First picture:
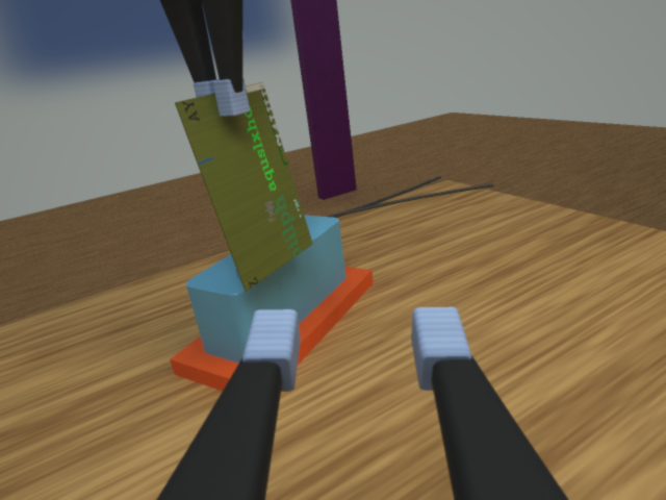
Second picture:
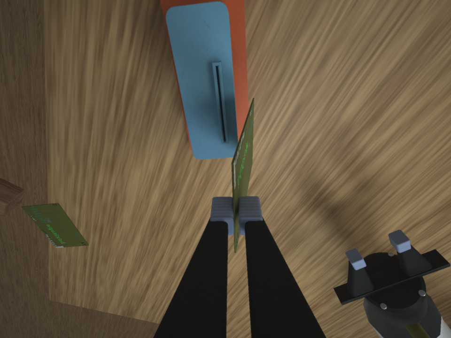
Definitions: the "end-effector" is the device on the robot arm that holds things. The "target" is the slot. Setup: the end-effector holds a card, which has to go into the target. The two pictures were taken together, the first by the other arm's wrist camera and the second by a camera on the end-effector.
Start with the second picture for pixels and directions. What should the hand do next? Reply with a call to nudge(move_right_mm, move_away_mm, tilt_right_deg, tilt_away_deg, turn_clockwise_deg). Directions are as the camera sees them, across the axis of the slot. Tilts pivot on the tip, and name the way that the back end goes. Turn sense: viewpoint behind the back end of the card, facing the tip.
nudge(-22.1, -21.6, 10, 0, -3)
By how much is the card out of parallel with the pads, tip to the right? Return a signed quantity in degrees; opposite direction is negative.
9.9
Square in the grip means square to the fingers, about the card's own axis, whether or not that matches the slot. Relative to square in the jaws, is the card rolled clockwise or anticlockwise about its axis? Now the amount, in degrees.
anticlockwise, 0.1 deg
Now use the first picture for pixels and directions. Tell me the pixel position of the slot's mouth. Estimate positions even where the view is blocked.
[273, 246]
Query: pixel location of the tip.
[281, 265]
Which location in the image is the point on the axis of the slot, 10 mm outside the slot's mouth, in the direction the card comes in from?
[270, 229]
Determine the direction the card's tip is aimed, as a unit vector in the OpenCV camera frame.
[0.27, 0.91, 0.31]
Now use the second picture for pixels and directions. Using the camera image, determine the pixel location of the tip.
[252, 133]
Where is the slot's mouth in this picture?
[221, 107]
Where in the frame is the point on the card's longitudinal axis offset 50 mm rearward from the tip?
[244, 170]
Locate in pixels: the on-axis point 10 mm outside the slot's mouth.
[220, 111]
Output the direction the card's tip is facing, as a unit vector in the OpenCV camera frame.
[0.20, -0.55, 0.81]
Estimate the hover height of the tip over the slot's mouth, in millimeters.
1.1 mm
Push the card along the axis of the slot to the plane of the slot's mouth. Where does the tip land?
[252, 133]
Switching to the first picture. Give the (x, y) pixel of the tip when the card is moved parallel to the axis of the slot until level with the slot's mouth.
[282, 267]
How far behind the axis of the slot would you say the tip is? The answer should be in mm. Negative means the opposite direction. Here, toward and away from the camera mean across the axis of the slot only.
-30.8
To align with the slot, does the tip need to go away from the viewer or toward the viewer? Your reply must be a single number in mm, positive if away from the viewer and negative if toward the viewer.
30.8
